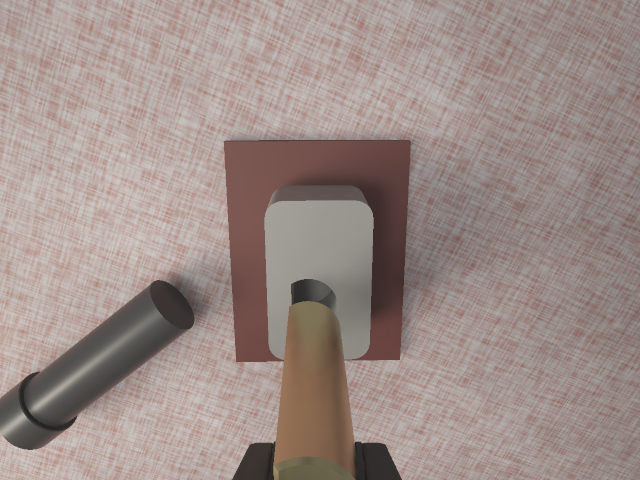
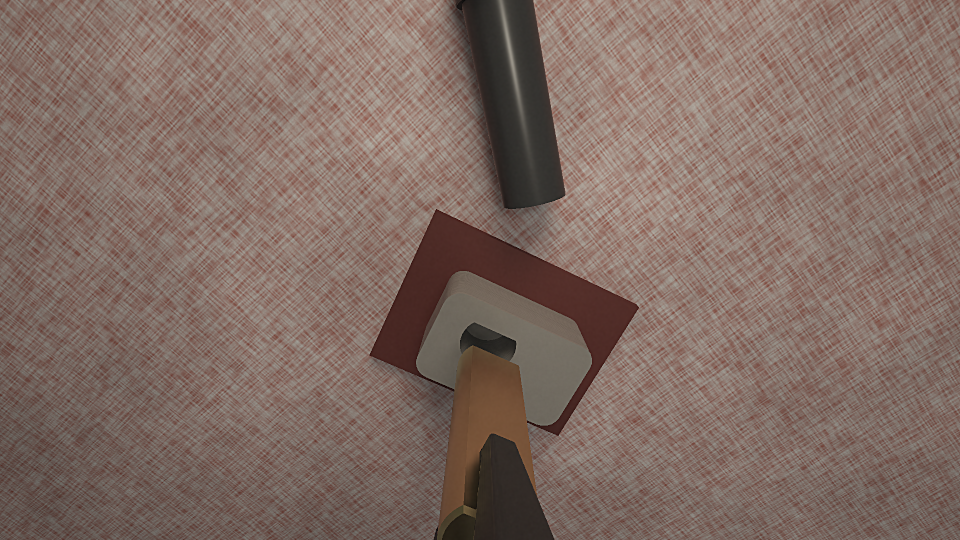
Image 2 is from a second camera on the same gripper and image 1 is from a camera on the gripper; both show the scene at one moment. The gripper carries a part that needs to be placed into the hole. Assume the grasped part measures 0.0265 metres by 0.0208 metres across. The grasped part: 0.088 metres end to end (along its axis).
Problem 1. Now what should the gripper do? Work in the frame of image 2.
It's lined up and straight, so slide it straight in.

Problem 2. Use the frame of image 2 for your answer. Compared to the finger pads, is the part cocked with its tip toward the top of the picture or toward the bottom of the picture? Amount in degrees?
1° up
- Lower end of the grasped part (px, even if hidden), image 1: (308, 329)
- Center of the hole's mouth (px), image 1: (308, 306)
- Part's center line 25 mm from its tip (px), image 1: (307, 362)
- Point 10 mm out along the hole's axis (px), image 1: (308, 316)
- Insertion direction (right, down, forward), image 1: [-0.03, -0.28, 0.96]
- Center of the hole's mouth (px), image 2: (488, 345)
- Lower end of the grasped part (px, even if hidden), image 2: (488, 368)
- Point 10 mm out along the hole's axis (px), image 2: (488, 355)
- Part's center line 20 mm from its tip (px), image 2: (488, 394)
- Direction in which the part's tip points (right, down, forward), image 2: [0.01, -0.30, 0.95]
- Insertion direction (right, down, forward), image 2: [0.01, -0.30, 0.95]
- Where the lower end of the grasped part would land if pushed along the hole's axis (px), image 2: (487, 345)
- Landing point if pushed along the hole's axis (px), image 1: (308, 306)
